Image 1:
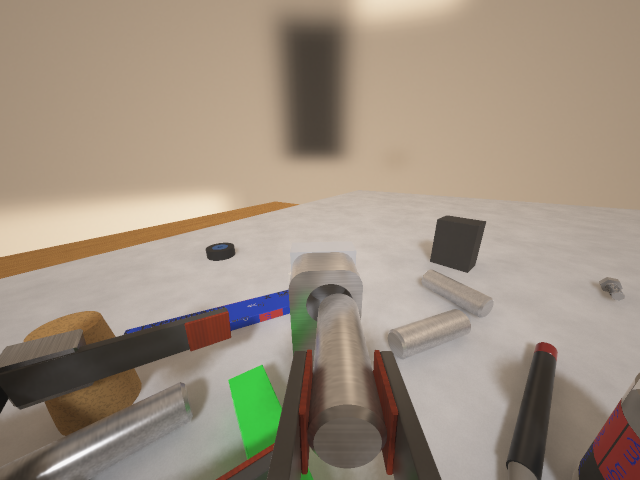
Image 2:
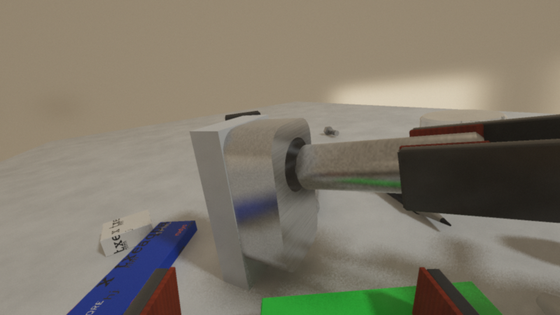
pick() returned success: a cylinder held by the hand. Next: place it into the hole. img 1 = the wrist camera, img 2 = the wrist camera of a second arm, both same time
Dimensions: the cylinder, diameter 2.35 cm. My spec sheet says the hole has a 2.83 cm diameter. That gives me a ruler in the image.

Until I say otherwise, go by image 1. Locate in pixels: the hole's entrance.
[329, 304]

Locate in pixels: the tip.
[338, 310]

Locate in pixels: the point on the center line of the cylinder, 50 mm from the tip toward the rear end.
[342, 376]

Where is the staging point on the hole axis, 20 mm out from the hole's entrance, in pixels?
[332, 327]

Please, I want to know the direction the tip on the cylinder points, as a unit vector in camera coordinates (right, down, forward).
[0.01, -0.25, 0.97]

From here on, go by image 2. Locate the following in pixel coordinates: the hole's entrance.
[297, 164]

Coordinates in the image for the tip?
[304, 166]

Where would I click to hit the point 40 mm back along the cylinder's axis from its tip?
[383, 165]

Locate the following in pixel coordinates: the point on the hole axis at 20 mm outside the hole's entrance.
[335, 167]

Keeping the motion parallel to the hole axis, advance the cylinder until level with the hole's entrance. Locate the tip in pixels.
[302, 166]

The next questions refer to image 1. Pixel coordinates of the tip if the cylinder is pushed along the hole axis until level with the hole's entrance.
[337, 308]

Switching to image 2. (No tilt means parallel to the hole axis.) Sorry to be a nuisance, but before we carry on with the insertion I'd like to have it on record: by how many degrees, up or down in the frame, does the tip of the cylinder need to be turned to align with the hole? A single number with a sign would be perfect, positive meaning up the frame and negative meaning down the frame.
+4°

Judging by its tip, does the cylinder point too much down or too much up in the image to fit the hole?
down

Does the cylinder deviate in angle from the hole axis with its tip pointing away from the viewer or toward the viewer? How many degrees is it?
Away, 6°

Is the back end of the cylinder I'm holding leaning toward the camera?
Yes.

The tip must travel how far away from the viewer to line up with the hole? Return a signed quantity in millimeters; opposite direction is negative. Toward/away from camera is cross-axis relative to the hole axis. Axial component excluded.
-5.5

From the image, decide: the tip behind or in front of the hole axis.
Behind

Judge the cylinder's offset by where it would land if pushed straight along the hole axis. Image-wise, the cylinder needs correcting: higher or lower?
Higher

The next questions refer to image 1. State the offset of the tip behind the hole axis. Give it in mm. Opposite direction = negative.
+3.6

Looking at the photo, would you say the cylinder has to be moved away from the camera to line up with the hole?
No
